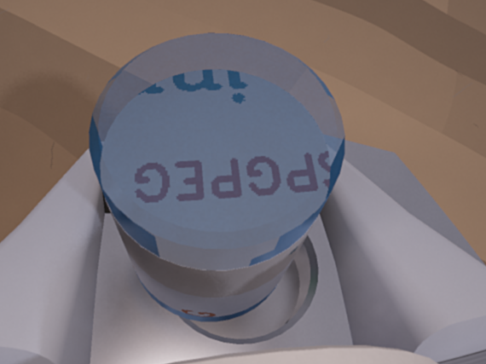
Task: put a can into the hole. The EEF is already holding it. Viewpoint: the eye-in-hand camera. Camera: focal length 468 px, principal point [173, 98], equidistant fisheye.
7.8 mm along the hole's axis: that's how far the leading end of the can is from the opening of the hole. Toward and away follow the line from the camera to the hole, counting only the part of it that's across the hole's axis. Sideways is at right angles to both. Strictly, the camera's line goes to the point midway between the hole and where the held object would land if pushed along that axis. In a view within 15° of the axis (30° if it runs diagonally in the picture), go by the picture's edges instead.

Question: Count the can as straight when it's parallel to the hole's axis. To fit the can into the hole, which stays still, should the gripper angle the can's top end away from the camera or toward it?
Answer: Angle the top end 4 degrees away from the camera.
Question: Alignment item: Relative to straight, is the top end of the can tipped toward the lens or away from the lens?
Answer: The top end is tipped 4° toward the lens.
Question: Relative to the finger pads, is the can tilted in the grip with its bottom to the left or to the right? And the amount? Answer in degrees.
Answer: 3° right
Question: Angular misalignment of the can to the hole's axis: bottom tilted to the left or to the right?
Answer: right
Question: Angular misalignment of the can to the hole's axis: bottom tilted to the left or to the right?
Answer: right
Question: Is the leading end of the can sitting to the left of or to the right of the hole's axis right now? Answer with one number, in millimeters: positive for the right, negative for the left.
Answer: -10.4
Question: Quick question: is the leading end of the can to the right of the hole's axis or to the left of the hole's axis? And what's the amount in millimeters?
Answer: 10.4 mm left
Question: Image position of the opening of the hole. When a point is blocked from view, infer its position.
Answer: [240, 265]
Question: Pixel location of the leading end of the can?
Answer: [209, 248]
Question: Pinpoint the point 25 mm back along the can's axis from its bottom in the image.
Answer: [212, 215]
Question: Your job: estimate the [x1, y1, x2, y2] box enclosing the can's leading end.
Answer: [140, 187, 279, 316]
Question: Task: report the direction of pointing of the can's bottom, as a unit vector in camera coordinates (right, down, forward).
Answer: [0.05, 0.61, 0.79]
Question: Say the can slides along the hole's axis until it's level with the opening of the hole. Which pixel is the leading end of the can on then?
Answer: [207, 257]
